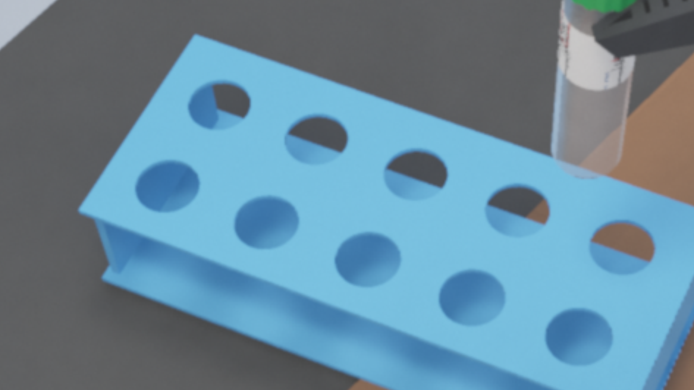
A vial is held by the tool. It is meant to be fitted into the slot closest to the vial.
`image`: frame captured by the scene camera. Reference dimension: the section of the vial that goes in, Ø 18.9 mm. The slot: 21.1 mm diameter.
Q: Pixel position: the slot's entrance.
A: (578, 336)
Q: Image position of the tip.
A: (586, 150)
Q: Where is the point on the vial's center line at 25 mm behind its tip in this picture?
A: (591, 100)
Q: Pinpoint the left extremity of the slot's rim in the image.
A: (544, 334)
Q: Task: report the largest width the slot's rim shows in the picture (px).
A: 68
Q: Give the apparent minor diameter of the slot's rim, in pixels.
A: 58
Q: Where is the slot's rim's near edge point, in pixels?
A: (577, 366)
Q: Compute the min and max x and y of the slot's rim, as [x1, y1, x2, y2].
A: [544, 307, 613, 366]
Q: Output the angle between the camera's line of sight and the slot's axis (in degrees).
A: 31
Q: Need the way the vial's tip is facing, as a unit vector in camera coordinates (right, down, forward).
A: [-0.01, 0.43, 0.90]
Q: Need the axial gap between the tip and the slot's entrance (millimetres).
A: 88.6
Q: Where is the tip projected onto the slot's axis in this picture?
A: (588, 167)
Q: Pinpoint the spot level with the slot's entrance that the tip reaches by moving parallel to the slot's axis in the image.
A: (577, 321)
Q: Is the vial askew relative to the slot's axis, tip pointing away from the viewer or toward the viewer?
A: away
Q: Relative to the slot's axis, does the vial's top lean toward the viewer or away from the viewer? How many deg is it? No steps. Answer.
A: 5° toward
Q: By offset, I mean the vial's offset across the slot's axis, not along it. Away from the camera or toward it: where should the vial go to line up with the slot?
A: Toward it
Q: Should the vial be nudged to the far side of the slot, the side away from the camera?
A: No
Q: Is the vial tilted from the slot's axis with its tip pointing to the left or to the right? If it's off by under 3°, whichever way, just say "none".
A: none
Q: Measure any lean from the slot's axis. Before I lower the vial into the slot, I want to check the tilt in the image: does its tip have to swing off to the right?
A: Yes
